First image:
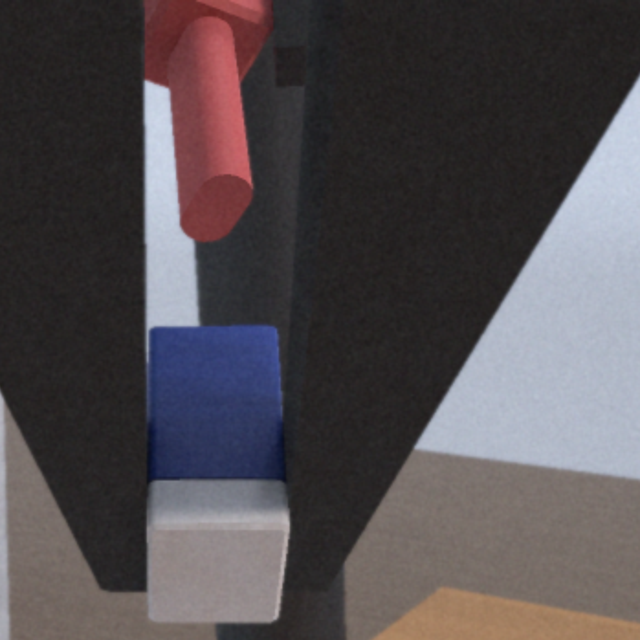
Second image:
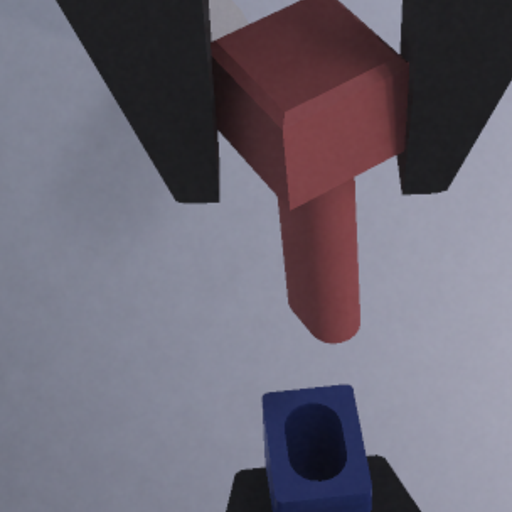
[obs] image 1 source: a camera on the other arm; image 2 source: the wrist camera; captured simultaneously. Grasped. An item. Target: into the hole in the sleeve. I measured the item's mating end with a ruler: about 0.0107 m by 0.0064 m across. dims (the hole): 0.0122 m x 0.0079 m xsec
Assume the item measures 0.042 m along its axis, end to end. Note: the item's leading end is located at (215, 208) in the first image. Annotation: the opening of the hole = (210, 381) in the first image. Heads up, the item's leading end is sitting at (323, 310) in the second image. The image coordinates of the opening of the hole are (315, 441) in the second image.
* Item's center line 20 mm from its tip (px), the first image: (204, 95)
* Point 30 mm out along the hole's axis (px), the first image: (205, 182)
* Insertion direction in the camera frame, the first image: [-0.01, 0.82, -0.58]
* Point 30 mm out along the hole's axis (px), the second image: (315, 302)
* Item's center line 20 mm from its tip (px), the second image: (315, 198)
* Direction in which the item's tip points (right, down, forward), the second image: [0.10, 0.70, 0.71]
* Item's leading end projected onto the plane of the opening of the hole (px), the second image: (323, 433)
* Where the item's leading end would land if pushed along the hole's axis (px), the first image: (221, 388)

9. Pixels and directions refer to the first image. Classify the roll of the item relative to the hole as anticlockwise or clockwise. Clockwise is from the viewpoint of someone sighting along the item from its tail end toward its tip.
Anticlockwise

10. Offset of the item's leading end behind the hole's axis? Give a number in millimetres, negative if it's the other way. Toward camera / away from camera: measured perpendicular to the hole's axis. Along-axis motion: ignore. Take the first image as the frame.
1.2

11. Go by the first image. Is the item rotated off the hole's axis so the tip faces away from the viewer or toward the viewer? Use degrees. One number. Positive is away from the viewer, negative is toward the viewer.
0

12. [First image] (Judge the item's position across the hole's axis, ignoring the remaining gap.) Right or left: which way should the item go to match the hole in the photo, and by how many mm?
Left, 1.1 mm

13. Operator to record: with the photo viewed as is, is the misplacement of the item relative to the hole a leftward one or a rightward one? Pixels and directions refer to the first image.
Rightward

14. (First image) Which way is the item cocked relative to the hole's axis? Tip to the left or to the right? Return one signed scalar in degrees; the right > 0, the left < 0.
3

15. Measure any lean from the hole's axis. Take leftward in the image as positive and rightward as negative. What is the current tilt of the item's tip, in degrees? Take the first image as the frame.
-3°

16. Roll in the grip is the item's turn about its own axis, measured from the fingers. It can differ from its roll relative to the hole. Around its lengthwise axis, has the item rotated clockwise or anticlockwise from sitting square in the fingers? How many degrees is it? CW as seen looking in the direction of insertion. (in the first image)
Anticlockwise, 30°
